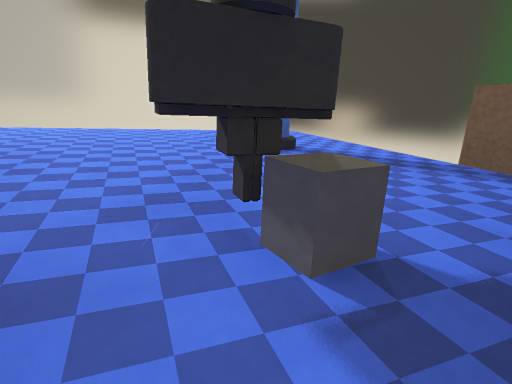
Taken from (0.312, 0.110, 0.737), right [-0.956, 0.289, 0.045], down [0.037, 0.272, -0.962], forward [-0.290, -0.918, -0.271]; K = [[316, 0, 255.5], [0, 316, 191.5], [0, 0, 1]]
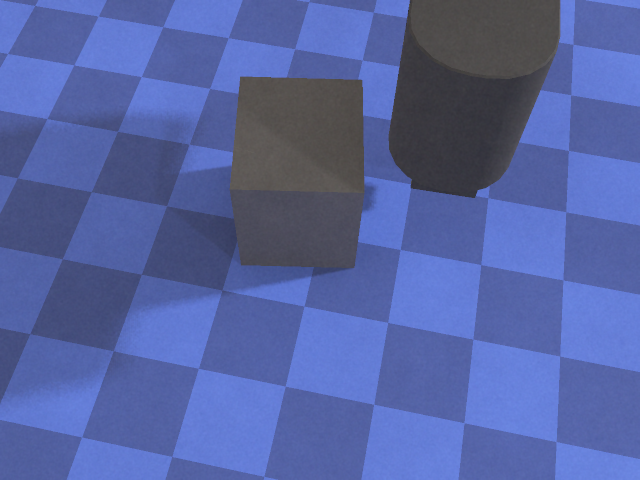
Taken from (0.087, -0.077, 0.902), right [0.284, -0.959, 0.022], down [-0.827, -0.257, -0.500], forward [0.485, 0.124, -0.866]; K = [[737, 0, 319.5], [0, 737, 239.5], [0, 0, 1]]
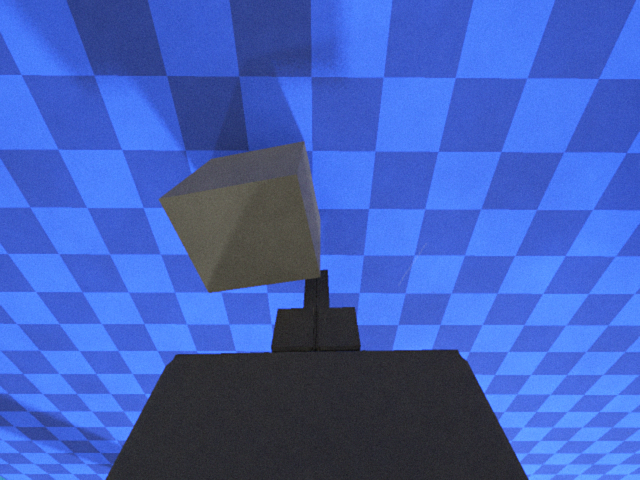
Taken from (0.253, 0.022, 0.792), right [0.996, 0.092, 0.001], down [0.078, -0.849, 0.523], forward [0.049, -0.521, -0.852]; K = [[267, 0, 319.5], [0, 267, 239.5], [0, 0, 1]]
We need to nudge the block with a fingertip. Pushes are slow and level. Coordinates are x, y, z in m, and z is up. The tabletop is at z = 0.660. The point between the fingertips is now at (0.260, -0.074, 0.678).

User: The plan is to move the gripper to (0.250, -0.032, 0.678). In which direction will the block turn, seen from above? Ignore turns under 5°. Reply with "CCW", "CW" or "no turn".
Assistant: CCW
